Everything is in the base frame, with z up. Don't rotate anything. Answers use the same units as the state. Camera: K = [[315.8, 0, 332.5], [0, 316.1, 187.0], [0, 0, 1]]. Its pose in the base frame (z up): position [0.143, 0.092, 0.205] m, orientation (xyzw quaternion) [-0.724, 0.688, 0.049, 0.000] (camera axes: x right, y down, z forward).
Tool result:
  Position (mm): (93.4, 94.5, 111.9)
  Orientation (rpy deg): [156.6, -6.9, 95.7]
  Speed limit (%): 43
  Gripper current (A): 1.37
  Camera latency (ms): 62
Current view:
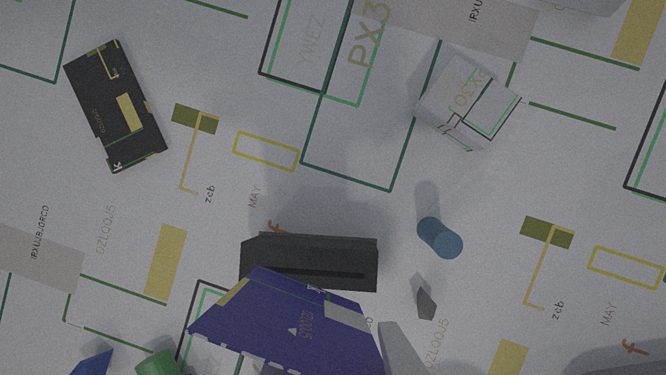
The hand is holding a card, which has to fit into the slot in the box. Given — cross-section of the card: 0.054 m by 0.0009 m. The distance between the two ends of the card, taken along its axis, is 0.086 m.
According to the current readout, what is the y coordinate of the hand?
94.5
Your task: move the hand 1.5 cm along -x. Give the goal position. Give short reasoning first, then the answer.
Now at (93.4, 94.5, 111.9)
Move by (-15.0, 0.0, 0.0)
x: 93.4 - 15.0 = 78.4
y: 94.5 + 0.0 = 94.5
z: 111.9 + 0.0 = 111.9
Answer: (78.4, 94.5, 111.9)
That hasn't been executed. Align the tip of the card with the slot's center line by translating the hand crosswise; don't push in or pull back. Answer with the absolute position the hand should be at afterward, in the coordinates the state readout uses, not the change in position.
(96.8, 94.5, 111.6)
